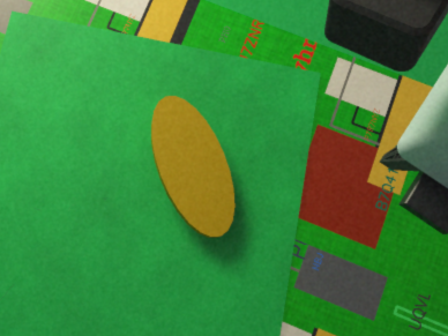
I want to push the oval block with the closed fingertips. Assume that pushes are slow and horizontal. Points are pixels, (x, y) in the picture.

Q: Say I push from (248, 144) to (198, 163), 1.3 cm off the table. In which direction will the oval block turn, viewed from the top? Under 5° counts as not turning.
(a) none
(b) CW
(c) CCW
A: a
